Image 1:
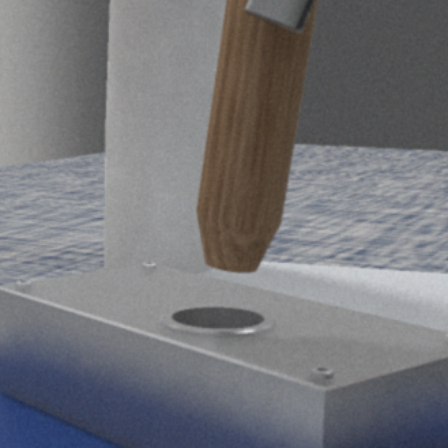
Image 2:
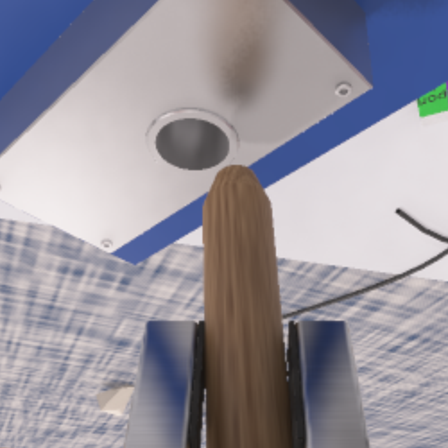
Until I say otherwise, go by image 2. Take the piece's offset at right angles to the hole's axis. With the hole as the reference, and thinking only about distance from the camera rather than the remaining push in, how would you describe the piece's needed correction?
Further from the camera
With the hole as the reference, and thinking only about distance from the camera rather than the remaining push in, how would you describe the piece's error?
Closer to the camera than the target
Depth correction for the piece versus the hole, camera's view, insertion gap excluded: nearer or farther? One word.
farther
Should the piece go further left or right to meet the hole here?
left
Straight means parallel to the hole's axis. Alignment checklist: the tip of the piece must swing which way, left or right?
right
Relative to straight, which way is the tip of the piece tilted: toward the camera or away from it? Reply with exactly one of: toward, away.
away
